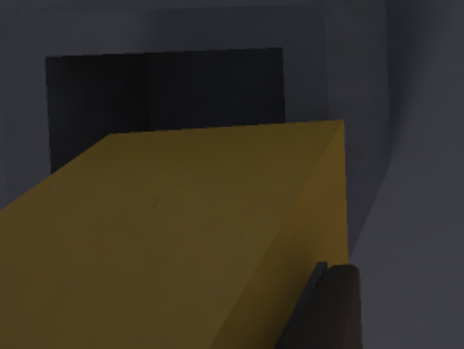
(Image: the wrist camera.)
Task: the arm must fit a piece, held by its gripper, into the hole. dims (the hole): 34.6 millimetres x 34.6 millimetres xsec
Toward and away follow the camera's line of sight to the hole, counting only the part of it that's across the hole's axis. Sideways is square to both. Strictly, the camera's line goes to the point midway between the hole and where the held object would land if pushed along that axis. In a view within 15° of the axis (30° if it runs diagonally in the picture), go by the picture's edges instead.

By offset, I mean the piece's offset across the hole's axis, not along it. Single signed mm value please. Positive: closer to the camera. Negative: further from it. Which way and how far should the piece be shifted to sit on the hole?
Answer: 1
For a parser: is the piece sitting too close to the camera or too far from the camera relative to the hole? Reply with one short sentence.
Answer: It is too far from the camera.
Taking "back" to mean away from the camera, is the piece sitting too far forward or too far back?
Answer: too far back
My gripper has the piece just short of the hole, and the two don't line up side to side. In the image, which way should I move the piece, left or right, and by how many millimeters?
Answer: Left, 14 mm
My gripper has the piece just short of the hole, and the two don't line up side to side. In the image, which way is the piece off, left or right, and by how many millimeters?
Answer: Right, 14 mm
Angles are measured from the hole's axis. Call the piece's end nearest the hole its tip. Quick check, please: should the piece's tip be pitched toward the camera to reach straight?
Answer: Yes
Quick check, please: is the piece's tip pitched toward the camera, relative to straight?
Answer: No
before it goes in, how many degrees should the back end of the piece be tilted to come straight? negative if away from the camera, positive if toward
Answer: -2.6°
